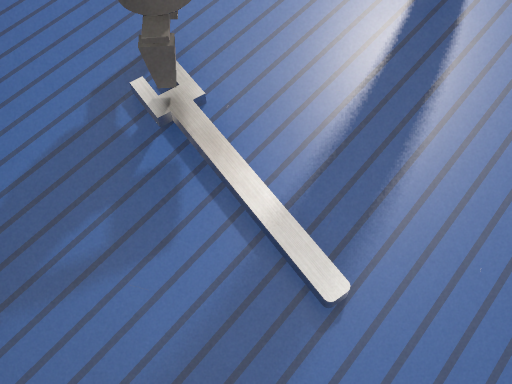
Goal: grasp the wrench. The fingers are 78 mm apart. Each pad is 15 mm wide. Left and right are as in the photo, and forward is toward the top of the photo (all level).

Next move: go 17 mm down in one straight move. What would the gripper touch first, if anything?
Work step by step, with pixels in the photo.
Path of the gripper's tip: (168, 49) to (171, 64)
Height above the table: 21 mm to 3 mm
After 9 mm, a finger hits the wrench at (170, 89).
Answer: The wrench
